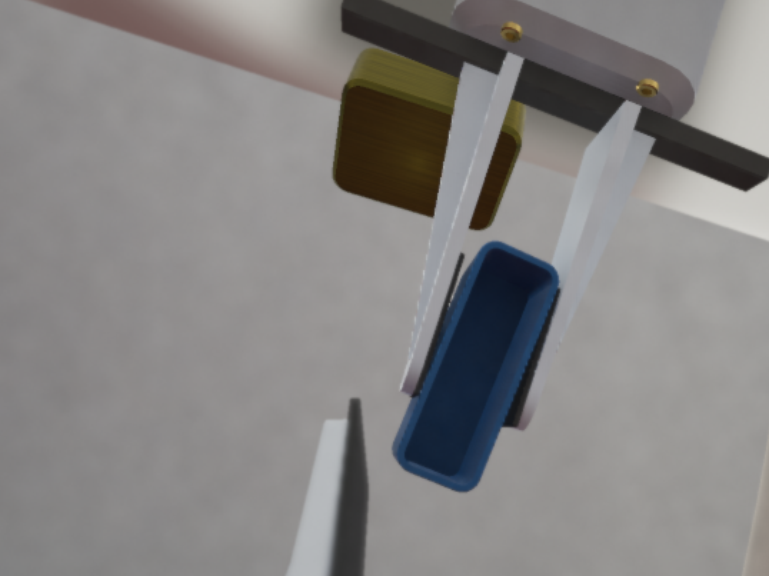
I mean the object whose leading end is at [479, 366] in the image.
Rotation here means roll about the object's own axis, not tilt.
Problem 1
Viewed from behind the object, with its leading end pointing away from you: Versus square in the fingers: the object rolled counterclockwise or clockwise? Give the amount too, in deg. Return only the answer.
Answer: 4° counterclockwise
